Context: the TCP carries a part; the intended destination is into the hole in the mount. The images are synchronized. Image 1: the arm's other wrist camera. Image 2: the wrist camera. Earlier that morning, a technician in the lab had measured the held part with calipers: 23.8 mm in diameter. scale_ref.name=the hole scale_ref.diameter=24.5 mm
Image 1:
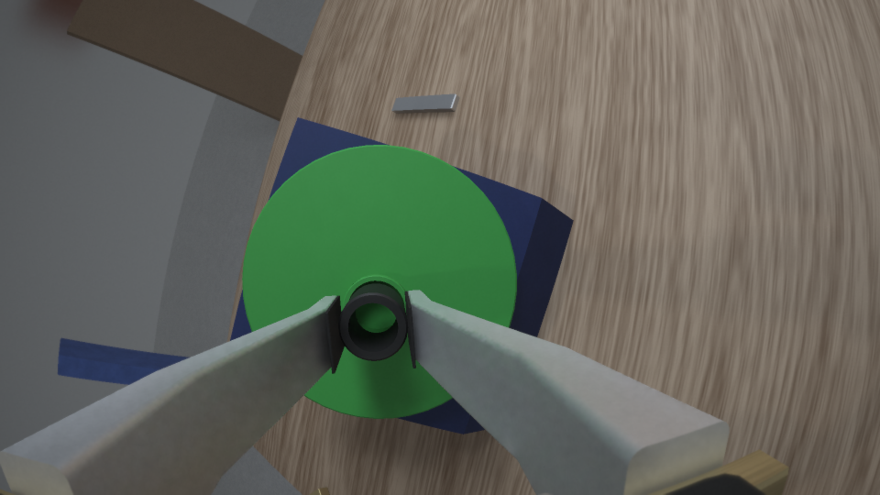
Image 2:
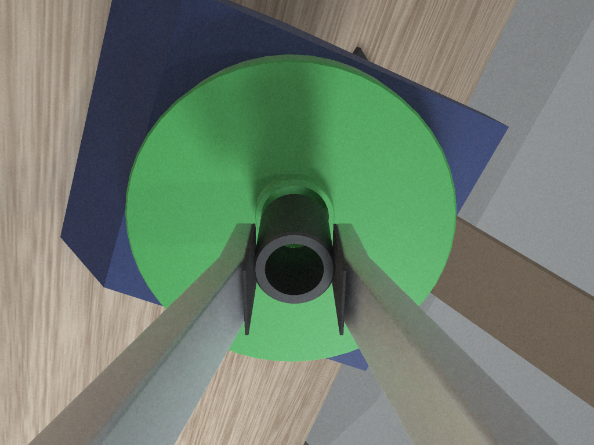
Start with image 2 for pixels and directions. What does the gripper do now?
It's lined up and straight, so slide it straight in.
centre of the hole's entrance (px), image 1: x=376, y=309
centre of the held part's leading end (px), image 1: x=376, y=312
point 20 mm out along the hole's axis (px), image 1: x=374, y=317
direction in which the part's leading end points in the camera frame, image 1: [-0.11, -0.02, 0.99]
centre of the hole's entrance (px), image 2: x=295, y=217
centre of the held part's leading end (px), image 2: x=294, y=226
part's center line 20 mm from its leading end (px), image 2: x=294, y=252
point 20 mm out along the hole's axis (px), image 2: x=295, y=242
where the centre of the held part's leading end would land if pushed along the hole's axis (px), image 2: x=294, y=217
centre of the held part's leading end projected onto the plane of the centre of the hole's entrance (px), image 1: x=376, y=309
